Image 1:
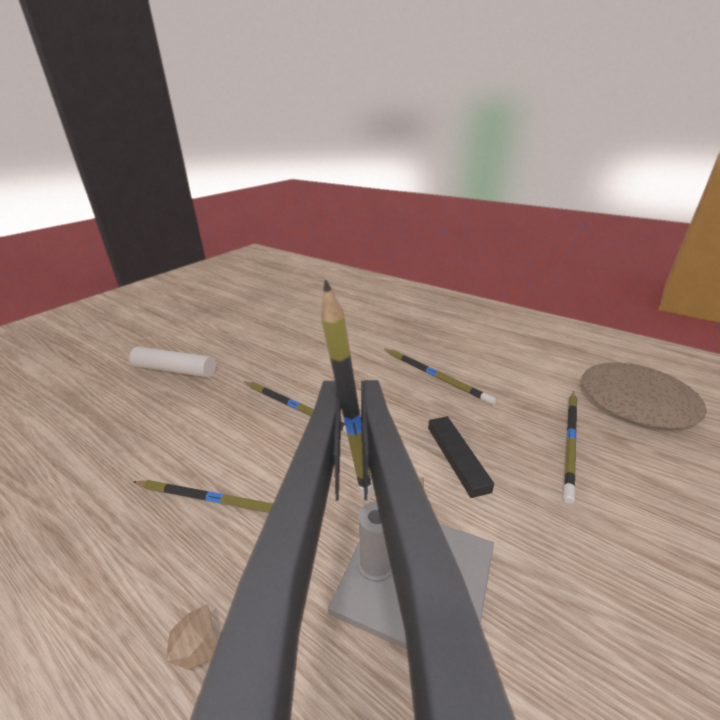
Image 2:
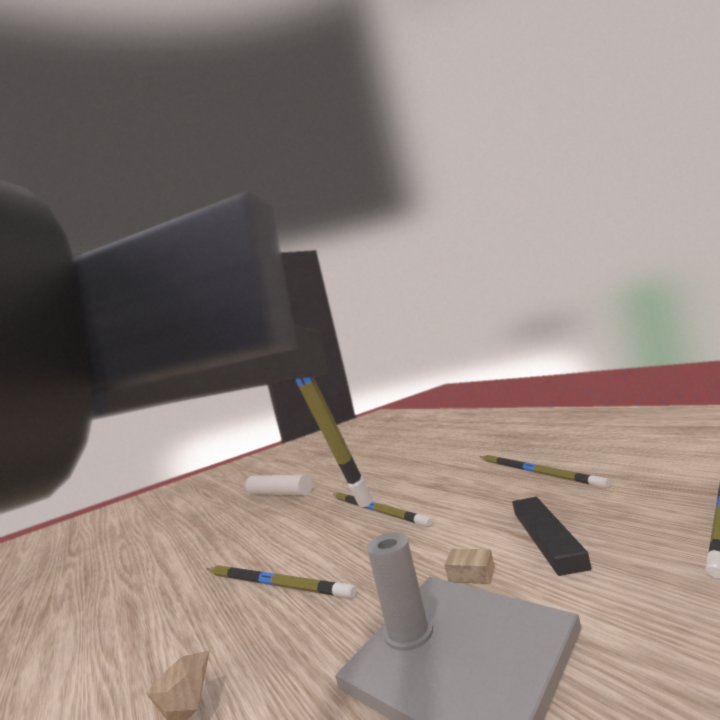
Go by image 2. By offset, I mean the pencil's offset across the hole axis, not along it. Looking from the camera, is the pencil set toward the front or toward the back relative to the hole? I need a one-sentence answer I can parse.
It is set toward the back.
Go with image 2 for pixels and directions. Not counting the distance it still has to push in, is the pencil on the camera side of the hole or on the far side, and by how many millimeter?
On the far side, 1 mm.
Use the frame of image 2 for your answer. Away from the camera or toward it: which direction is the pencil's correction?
Toward the camera.
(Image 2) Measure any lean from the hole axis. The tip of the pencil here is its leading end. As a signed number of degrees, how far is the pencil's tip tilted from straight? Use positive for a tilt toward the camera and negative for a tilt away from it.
-15°
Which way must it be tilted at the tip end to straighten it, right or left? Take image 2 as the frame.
left
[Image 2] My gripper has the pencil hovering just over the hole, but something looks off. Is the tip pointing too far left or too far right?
Too far right.
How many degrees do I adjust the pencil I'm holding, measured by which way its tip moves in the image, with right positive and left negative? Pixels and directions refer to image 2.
-11°
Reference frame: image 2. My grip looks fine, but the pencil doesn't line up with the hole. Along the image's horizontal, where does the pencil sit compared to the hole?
To the left of it.
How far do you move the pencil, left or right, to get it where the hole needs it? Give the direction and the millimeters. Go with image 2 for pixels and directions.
5 mm right
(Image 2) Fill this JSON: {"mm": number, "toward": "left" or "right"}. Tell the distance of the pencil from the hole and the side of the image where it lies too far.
{"mm": 5, "toward": "left"}
